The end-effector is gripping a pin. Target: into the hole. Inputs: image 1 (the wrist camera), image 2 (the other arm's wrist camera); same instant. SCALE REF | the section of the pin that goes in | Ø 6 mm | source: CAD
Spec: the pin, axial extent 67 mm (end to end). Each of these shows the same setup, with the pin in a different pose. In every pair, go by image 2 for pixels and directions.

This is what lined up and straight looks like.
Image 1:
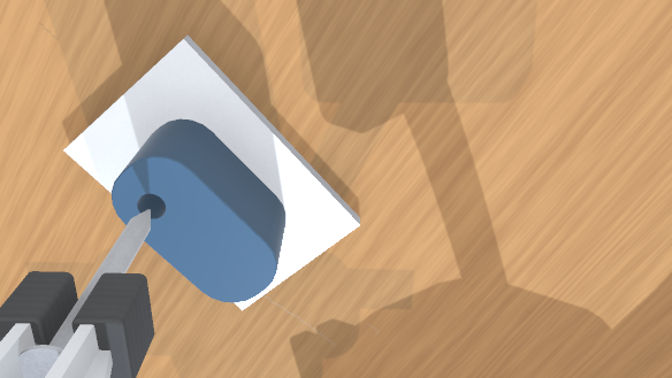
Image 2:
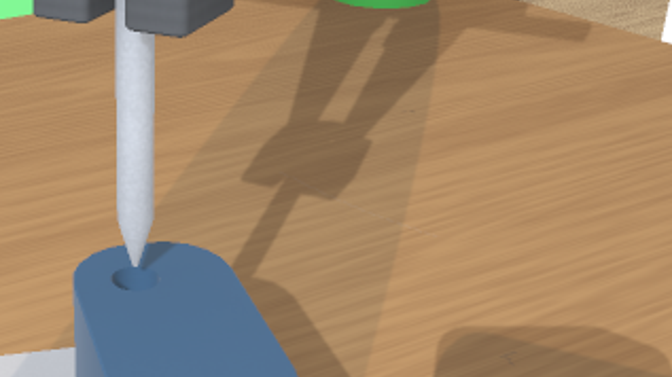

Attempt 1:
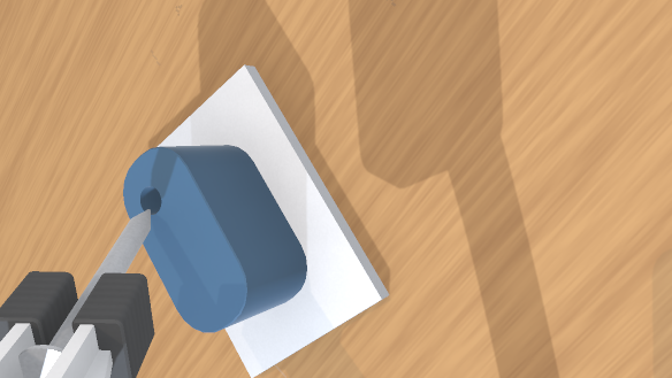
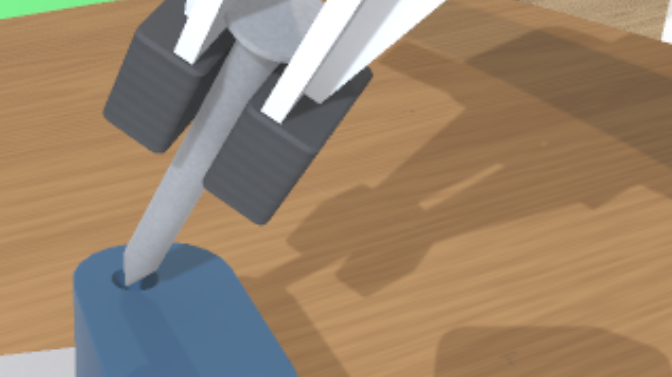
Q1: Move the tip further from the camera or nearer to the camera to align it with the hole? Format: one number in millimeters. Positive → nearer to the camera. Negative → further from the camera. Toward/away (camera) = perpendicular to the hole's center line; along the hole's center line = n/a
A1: -2.5

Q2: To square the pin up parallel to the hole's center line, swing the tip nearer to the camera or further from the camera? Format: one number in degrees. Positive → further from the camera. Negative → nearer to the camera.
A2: -31

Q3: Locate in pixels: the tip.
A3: (127, 283)

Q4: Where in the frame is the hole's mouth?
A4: (135, 278)

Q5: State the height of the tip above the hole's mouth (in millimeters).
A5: 0.4 mm
